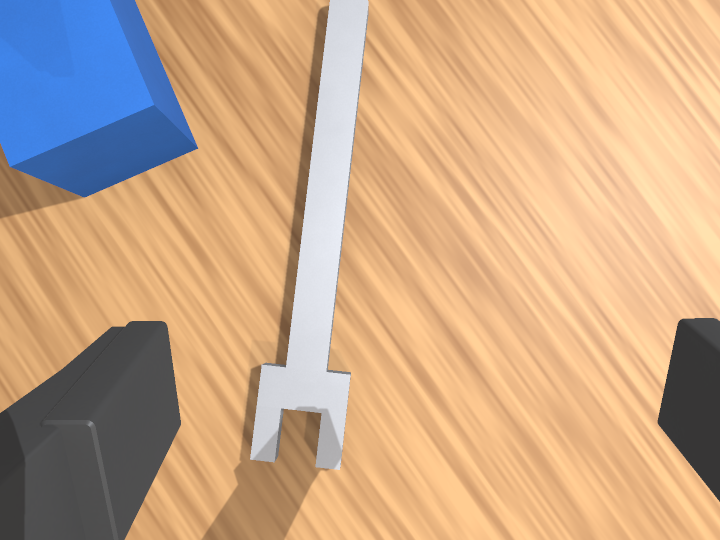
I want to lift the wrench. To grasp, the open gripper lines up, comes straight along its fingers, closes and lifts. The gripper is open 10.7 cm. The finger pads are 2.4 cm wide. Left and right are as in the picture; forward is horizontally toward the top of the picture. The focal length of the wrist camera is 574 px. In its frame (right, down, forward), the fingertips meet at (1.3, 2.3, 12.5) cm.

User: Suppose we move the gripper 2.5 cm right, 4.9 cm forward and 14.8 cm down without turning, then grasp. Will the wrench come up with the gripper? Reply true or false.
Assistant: false

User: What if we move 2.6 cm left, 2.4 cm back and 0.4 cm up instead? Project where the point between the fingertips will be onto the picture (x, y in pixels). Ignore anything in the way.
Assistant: (299, 491)

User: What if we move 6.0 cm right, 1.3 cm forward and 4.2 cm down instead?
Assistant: (610, 312)
